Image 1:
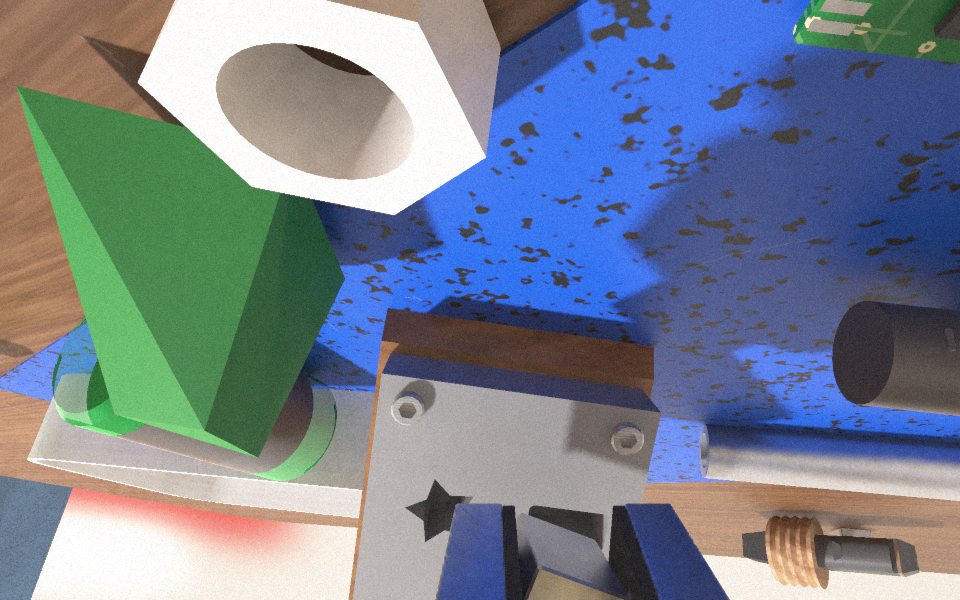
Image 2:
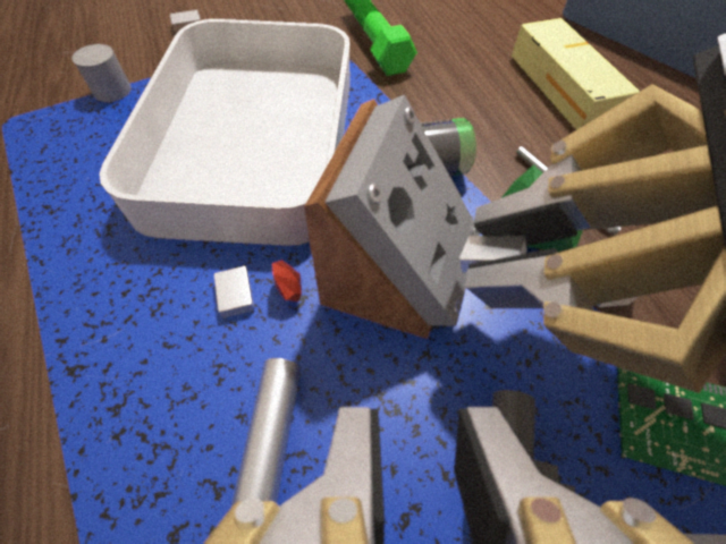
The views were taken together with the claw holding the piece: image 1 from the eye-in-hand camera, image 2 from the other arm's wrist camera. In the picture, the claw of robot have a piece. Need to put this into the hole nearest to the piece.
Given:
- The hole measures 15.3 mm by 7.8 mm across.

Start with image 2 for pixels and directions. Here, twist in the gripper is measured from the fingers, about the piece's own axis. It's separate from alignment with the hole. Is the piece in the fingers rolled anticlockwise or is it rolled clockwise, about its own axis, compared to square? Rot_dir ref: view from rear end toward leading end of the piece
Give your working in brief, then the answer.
Across its leading end, its midline runs from (463, 247) to (466, 260)
Square in the fingers, that would run from (463, 249) to (467, 258)
So it's rolled about 22° clockwise
Answer: Clockwise

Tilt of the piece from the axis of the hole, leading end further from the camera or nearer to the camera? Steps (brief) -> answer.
If it were straight, the piece would be seen about 66° from end-on
It's seen about 73° from end-on
Its rear end leans 73 - 66 = 7° further from the camera, so its leading end points nearer to the camera
Answer: Nearer

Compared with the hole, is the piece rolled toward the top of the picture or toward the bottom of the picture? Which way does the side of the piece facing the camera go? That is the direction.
Up

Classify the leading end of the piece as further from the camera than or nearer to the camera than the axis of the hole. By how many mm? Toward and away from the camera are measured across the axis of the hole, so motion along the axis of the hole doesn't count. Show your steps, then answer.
Image 2: leading end at (465, 253), hole at (437, 262)
Image 1: leading end at (550, 544), hole at (566, 528)
Let g be the gap along the axis, d the offset away from image 2's camera, and s the offset downward in image 2
s ≈ -2.1 mm
In image 2 it looks 10.3 mm out along the axis: 0.88 g + 0.47 d = 10.3
In image 1 it looks 1.8 mm out along the axis: 0.54 g - 0.81 d - 0.24 s = 1.8
Solving: g = 9.3 mm, d = 4.6 mm
Answer: Further, 4.6 mm
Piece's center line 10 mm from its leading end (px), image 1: (562, 571)
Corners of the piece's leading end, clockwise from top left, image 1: (520, 513), (594, 541), (580, 574), (507, 547)
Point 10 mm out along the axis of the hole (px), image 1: (575, 561)
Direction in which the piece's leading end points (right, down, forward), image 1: [-0.06, -0.02, 1.00]
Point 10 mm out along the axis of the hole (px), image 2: (462, 259)
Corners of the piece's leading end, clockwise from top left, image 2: (468, 236), (470, 249), (461, 271), (458, 258)
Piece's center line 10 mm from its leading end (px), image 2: (492, 254)
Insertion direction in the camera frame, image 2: [-0.78, 0.07, 0.62]
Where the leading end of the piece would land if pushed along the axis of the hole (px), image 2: (443, 256)
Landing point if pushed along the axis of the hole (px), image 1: (544, 515)

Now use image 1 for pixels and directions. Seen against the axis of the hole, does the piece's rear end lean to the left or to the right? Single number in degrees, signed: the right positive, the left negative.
5

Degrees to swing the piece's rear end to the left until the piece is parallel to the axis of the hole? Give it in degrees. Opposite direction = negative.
5

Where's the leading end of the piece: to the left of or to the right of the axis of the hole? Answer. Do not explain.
Left

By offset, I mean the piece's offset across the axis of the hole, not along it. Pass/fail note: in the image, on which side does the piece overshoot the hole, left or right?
Left
